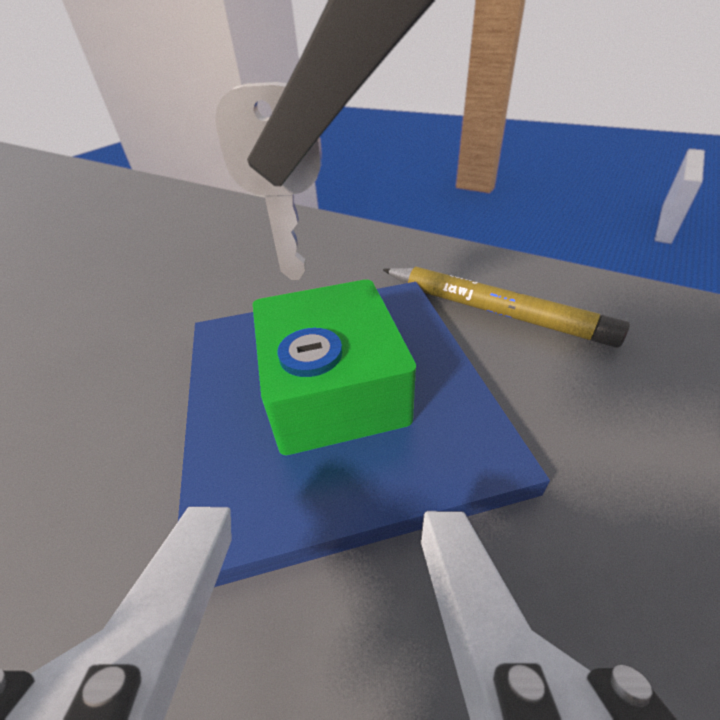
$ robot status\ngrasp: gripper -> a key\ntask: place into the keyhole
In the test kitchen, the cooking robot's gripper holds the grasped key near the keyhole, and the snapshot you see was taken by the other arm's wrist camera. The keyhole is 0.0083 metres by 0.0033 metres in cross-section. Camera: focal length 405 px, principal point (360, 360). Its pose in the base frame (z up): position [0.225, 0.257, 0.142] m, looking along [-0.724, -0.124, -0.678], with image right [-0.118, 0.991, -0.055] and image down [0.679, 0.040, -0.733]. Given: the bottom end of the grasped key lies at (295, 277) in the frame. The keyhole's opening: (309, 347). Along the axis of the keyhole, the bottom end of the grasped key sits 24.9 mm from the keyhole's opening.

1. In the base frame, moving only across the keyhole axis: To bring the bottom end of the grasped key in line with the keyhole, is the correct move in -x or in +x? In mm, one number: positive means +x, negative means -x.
+3
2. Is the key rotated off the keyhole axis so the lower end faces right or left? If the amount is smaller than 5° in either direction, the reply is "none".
none
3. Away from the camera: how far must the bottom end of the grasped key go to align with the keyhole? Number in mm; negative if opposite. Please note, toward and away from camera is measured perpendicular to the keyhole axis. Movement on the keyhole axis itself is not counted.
-3
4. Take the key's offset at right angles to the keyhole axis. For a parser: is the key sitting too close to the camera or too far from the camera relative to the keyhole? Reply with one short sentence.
It is too far from the camera.
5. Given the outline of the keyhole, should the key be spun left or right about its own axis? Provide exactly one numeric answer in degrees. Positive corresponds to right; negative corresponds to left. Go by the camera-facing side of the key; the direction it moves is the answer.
+17
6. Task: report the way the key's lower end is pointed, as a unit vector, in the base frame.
[0.00, 0.00, -1.00]
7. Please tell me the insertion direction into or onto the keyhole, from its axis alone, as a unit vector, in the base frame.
[0.00, 0.00, -1.00]
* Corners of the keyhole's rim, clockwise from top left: (296, 346), (320, 342), (322, 348), (297, 353)
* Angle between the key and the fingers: 43°
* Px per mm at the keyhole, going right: 3.0
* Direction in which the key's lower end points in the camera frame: [0.06, 0.73, 0.68]
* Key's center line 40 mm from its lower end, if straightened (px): (267, 124)
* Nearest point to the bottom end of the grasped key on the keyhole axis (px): (297, 282)
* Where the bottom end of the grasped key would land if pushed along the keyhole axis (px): (307, 342)
